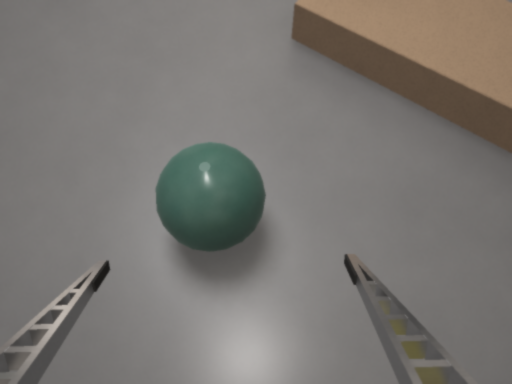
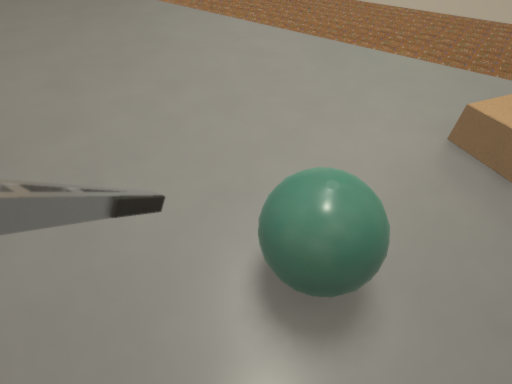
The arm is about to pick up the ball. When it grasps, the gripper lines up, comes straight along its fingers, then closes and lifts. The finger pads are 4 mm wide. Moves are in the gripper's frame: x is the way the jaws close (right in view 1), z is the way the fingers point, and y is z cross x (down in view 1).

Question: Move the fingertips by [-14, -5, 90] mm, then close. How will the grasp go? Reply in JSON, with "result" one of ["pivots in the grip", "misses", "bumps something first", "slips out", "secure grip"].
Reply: {"result": "slips out"}

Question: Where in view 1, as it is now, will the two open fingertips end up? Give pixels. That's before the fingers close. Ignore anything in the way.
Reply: [135, 180] and [286, 177]

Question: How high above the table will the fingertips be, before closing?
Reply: 56 mm

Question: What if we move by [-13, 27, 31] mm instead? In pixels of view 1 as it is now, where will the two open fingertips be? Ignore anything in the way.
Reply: [113, 280] and [299, 275]

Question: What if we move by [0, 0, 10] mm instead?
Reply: [117, 252] and [338, 247]

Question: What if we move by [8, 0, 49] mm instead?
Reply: [159, 214] and [337, 209]

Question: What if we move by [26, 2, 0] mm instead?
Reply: [176, 267] and [408, 261]

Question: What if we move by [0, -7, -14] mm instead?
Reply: [92, 268] and [355, 261]
